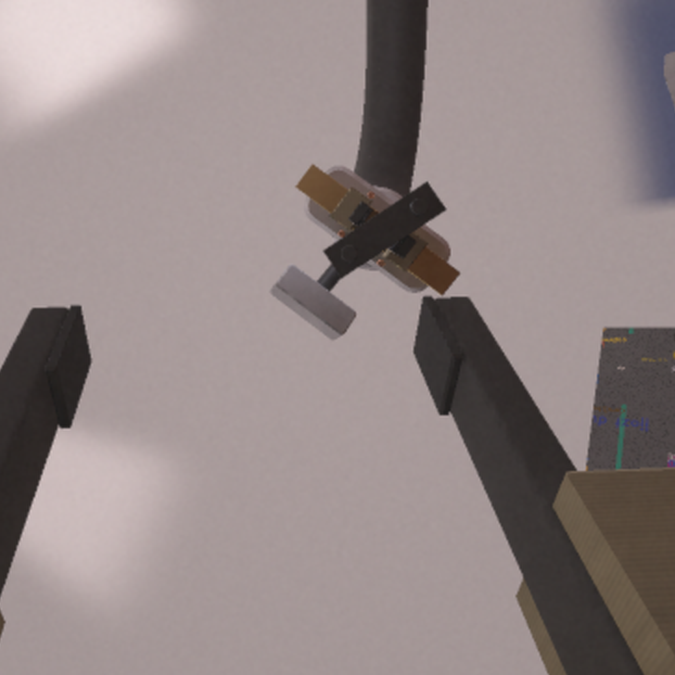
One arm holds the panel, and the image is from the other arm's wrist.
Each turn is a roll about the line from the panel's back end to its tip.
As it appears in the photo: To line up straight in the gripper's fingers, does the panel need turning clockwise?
No

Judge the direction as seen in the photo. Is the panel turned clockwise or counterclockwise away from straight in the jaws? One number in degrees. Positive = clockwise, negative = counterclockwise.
+19

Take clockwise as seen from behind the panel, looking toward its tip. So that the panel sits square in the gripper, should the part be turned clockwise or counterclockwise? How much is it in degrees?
Clockwise, 19°
